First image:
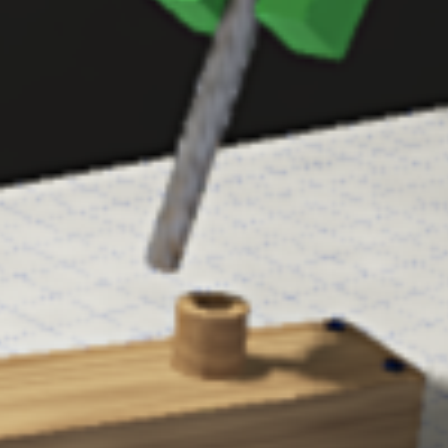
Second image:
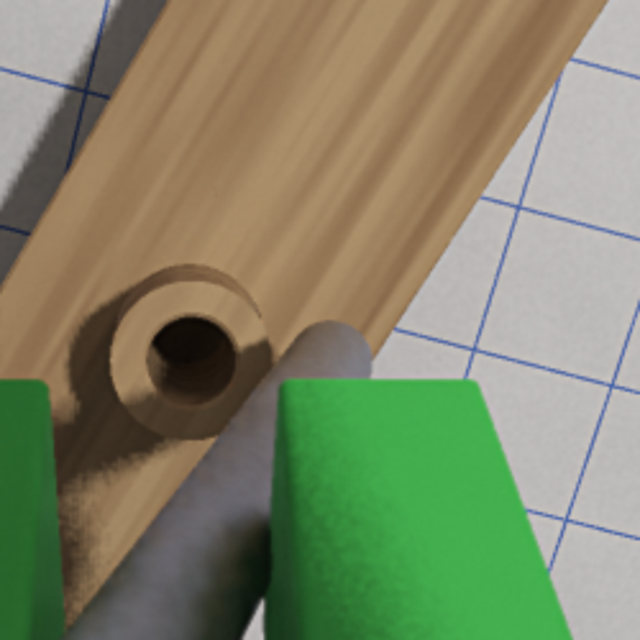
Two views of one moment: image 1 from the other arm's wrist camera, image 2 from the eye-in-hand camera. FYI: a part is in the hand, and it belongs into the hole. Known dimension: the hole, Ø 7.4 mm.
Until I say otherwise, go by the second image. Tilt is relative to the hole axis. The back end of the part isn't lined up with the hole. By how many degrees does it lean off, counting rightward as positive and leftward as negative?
-13°
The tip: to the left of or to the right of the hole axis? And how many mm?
Right, 10.9 mm
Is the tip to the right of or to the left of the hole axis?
Right
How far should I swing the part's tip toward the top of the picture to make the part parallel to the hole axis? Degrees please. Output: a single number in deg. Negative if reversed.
-2
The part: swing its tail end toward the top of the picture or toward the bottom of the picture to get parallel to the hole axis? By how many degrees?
Up, 2 deg
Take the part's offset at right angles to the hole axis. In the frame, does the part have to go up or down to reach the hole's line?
It has to go down in the frame.
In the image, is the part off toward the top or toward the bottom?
Top
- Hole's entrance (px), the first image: (213,303)
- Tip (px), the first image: (161,264)
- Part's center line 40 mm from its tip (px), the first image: (226,60)
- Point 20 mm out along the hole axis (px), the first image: (222,195)
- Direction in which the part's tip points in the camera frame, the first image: [-0.31, 0.90, 0.31]
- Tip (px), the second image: (330,362)
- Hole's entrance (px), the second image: (191,361)
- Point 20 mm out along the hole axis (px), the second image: (196,411)
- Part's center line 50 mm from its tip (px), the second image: (202,567)
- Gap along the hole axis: 4.9 mm
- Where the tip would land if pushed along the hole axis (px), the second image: (324,352)
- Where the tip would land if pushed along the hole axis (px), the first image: (159,289)
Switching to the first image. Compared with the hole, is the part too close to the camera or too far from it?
Too far
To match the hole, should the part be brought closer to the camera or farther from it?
Closer
